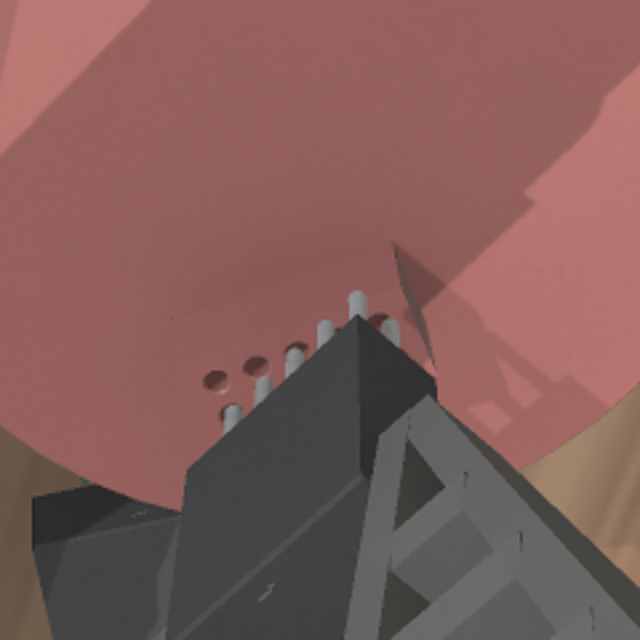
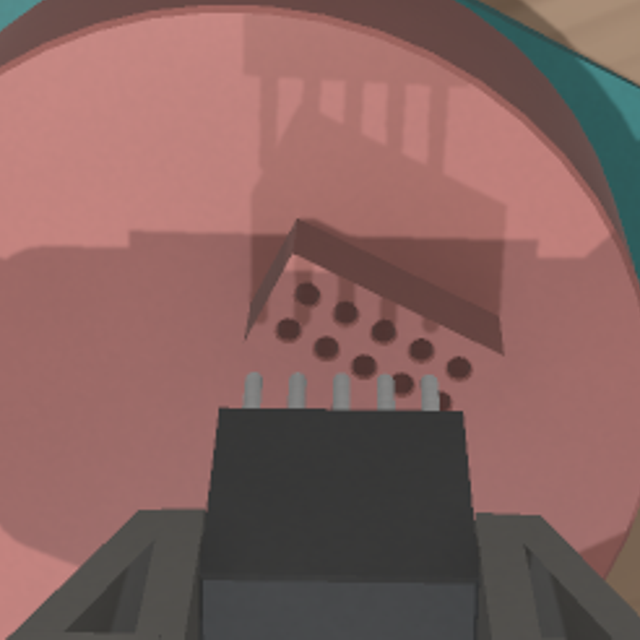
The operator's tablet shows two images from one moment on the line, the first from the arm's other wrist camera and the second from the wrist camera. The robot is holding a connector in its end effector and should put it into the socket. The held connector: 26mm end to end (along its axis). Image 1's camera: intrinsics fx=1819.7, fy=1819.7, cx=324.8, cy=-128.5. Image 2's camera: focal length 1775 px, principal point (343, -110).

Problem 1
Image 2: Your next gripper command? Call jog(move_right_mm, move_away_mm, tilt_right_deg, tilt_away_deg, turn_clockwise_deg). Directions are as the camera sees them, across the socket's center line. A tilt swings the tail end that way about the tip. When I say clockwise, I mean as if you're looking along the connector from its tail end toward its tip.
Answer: jog(2.5, -2.2, -1, -5, 26)
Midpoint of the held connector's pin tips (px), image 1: (311, 369)
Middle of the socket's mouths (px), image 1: (305, 371)
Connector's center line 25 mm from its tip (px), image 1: (306, 588)
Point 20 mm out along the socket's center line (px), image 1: (322, 541)
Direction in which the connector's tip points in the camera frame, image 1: [0.01, -0.31, 0.95]
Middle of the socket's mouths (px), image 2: (373, 349)
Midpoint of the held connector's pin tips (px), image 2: (341, 399)
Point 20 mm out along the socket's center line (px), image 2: (370, 483)
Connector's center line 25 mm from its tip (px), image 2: (338, 616)
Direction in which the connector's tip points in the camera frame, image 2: [0.01, -0.31, 0.95]
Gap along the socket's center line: 4 mm
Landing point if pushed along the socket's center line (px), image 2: (342, 372)
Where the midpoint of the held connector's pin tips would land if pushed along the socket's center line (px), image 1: (308, 336)

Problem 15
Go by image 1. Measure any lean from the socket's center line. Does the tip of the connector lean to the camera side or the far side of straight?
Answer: It leans to the far side, by 3°.

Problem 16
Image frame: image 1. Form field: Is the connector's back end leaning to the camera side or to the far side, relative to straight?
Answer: The back end leans 3° to the camera side.
